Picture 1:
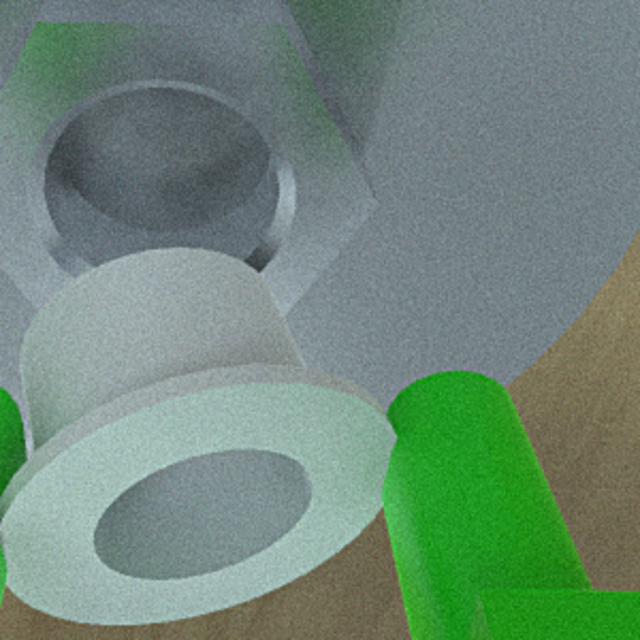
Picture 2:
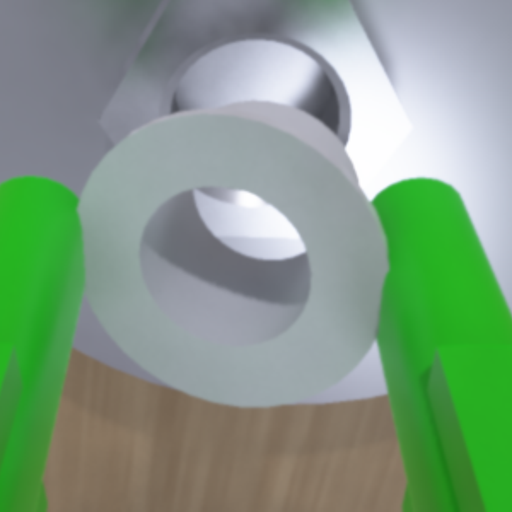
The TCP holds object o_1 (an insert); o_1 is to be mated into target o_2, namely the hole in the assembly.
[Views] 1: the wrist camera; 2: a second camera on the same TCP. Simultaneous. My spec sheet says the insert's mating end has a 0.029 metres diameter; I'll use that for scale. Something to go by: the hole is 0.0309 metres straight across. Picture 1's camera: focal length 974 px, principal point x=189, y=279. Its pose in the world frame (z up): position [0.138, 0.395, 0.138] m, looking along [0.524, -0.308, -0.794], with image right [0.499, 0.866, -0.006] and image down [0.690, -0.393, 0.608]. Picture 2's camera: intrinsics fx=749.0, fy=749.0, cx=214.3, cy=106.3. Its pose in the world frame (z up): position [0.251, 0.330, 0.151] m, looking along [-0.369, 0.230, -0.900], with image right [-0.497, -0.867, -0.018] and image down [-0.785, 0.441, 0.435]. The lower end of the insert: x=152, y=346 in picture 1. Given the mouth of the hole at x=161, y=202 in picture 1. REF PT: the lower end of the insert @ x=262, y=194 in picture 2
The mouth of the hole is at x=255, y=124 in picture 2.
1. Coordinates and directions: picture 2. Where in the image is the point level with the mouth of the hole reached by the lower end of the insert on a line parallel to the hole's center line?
x=256, y=115
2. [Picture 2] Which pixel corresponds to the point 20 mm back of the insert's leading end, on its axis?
x=227, y=260
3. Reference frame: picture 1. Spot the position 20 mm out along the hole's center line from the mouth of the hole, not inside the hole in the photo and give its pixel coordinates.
x=156, y=298
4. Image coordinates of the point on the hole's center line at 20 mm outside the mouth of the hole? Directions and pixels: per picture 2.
x=258, y=183
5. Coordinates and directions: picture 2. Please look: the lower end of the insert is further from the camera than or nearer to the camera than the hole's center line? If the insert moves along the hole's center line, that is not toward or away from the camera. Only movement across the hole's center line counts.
Nearer
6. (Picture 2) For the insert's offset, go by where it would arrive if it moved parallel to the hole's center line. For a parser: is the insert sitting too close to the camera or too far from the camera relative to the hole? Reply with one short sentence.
It is too close to the camera.
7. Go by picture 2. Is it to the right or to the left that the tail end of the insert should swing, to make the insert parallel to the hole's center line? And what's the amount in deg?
Right, 14.2 degrees
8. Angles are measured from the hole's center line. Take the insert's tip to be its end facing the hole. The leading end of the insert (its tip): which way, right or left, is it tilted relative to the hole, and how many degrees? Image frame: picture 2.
Right, 14.2°
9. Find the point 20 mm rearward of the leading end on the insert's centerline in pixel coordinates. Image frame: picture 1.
x=199, y=499
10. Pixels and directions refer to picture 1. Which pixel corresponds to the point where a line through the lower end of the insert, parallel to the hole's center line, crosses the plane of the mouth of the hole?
x=159, y=214
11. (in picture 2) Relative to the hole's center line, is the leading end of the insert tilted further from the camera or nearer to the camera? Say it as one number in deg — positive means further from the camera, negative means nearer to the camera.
9.1
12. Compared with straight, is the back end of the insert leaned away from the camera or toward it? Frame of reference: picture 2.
Toward the camera
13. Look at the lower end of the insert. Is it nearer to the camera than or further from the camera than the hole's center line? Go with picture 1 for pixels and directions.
Further
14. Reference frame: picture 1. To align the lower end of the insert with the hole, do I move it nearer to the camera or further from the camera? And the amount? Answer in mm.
Nearer, 1.8 mm
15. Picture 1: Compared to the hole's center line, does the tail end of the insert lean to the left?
No
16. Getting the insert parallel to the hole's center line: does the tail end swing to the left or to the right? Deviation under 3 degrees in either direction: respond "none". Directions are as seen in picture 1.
Left
